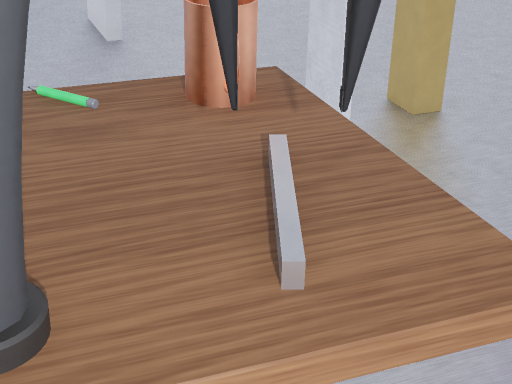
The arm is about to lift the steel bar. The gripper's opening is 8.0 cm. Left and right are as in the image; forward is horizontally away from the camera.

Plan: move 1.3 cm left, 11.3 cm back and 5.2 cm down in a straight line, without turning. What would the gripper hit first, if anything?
Nothing
